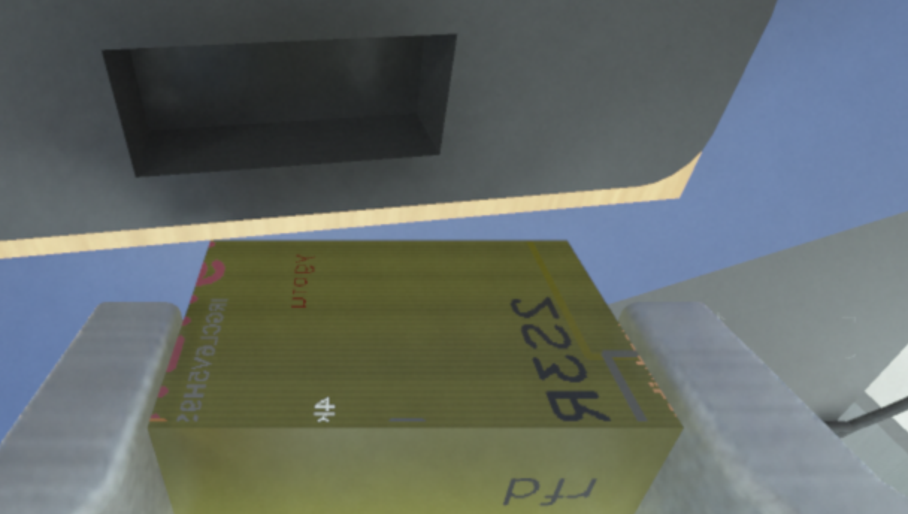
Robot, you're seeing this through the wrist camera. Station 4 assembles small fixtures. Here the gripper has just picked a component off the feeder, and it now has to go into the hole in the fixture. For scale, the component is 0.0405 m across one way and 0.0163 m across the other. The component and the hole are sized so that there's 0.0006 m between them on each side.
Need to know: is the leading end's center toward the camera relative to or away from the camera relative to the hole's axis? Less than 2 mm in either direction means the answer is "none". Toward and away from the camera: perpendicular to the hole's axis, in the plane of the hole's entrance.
Away
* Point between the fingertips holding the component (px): (395, 376)
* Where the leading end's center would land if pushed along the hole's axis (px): (359, 207)
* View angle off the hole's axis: 27°
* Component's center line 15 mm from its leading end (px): (397, 400)
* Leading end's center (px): (385, 293)
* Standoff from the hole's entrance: 17.4 mm
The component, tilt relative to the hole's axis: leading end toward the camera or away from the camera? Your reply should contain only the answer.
Away
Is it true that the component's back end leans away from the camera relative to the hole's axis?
No
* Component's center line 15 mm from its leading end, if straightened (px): (418, 406)
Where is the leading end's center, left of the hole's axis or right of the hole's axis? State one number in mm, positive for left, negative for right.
-6.1
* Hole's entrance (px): (289, 108)
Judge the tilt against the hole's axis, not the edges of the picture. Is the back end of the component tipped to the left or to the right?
left
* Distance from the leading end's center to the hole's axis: 19.3 mm
